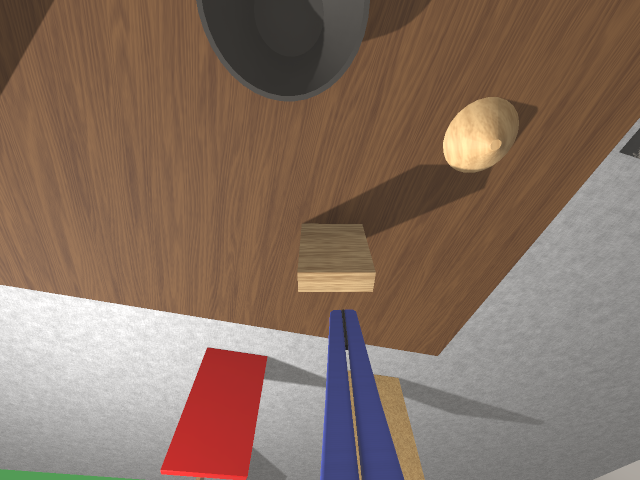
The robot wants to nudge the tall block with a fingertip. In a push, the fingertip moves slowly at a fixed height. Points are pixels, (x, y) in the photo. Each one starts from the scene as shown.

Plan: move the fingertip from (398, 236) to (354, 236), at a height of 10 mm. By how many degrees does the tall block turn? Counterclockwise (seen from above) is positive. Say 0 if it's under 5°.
0

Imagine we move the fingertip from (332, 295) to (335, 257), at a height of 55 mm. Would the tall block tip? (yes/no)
yes

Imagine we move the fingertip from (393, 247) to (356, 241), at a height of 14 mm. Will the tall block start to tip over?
No

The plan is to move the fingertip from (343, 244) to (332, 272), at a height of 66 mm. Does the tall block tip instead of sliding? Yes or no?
Yes

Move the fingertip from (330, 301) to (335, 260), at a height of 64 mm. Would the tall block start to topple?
Yes.

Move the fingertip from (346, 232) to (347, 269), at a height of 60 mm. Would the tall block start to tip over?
Yes
